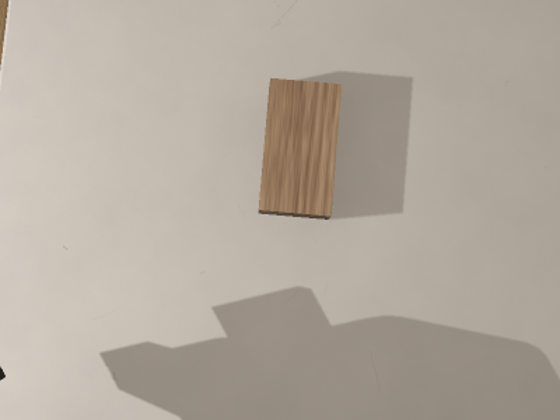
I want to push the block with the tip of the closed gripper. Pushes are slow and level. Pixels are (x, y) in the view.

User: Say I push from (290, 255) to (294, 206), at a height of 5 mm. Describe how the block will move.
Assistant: It slides along with almost no turn.
